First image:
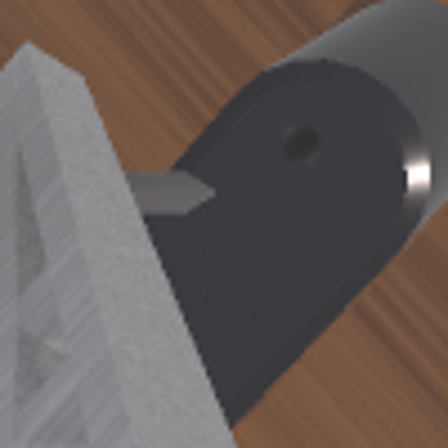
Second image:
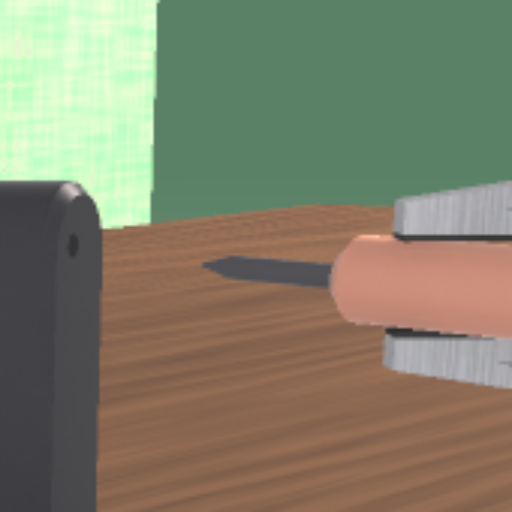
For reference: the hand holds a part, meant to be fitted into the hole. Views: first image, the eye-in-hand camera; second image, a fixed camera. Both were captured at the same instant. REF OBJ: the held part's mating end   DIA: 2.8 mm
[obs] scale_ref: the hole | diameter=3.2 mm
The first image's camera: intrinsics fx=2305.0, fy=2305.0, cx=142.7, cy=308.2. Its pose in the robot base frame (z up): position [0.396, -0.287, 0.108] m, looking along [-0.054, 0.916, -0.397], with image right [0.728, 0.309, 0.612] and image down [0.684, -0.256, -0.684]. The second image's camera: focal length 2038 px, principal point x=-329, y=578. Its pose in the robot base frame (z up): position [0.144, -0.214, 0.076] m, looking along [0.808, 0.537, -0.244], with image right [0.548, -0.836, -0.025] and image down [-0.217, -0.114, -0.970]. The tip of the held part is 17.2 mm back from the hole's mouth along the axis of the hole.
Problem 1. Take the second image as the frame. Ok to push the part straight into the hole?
No. Swing the part's rear end 2.6° toward the top of the picture and 17.6° further from the camera, pivoting on its tip. Move the part 0.19 cm toward the top of the picture and 0.14 cm further from the camera. Then push it straight in.

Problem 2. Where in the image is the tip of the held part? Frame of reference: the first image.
x=211, y=192

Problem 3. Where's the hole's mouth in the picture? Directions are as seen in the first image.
x=301, y=144

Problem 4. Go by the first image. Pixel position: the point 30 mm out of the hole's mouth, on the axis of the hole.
x=190, y=230

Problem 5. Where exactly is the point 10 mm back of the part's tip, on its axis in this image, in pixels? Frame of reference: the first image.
x=138, y=192

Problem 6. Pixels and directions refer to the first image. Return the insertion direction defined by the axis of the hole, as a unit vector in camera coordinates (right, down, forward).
[0.31, -0.26, 0.92]

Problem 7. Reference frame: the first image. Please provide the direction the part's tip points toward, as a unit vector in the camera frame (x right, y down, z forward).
[0.53, -0.05, 0.85]

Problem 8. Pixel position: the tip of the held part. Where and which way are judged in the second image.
x=202, y=264

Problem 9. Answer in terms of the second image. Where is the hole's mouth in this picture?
x=73, y=245

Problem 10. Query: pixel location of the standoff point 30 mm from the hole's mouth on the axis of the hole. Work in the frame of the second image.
x=314, y=252

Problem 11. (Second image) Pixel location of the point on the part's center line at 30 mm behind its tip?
x=429, y=285

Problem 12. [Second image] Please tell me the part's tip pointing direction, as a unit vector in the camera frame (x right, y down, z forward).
[-0.63, -0.19, 0.75]

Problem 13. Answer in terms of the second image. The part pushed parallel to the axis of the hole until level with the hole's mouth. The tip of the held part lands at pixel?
x=68, y=260

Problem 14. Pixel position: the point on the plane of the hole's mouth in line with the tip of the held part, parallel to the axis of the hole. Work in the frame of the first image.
x=273, y=146

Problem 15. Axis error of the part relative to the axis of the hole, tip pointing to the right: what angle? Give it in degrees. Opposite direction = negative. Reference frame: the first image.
14.1

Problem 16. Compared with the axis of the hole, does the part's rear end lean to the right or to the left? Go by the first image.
Left
